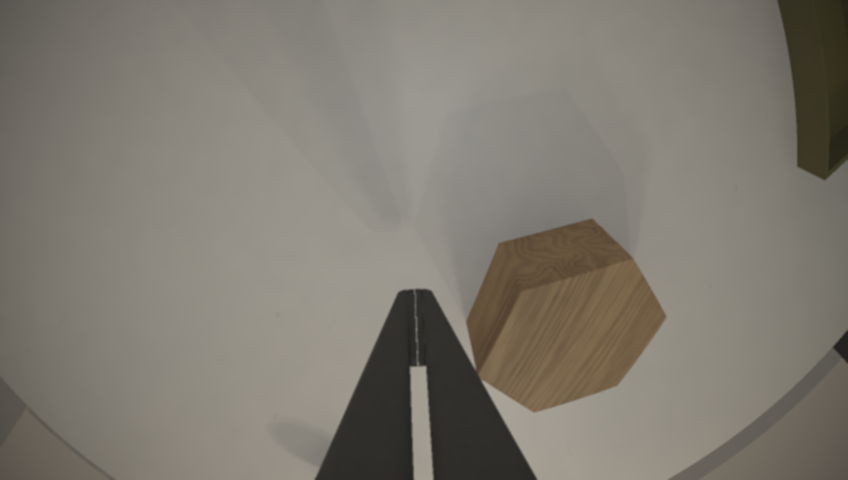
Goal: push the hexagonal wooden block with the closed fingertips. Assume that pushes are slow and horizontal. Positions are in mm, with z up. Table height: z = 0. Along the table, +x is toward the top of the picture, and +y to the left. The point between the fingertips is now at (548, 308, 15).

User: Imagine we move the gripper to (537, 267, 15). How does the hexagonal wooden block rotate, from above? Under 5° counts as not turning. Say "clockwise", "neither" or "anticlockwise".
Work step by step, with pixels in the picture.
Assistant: The push goes from (414, 293) to (516, 311).
In the picture, it goes mostly right.
The center of mass is at (565, 321).
The push's line passes through the center of mass.
Pushing right, through the center of mass, slides it with almost no turn.
Answer: neither

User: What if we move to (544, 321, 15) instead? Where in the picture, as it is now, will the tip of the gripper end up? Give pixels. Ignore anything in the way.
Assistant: (381, 301)

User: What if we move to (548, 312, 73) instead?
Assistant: (403, 427)

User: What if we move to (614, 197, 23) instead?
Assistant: (712, 139)

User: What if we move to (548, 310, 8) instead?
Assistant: (409, 283)

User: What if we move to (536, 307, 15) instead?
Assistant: (418, 317)
